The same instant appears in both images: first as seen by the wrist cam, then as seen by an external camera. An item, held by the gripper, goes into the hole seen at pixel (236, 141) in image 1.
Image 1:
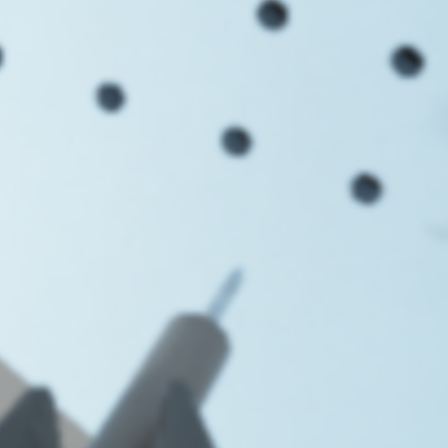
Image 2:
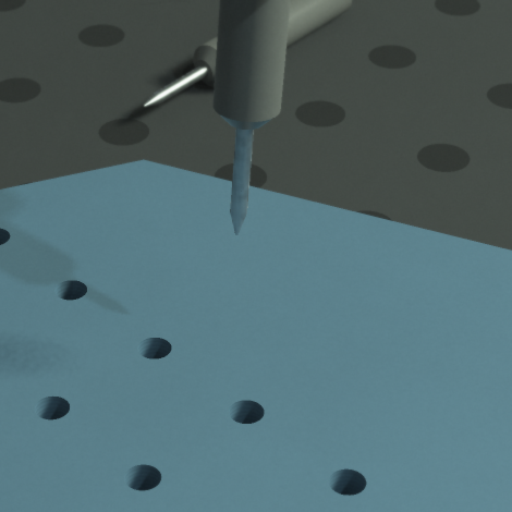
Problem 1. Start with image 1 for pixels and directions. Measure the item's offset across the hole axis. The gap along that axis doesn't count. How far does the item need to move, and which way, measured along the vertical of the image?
8.9 mm toward the top
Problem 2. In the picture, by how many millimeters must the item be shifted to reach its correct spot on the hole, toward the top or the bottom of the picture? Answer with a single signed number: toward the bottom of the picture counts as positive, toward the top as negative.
-8.9 mm
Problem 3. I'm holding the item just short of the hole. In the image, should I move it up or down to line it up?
up
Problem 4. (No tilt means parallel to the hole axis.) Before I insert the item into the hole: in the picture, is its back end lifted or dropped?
Dropped
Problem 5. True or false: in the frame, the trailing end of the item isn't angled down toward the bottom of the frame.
False
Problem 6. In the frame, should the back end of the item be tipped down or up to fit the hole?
up
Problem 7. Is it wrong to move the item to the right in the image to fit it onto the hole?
Yes
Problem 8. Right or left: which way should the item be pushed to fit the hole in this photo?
It should be pushed to the left.
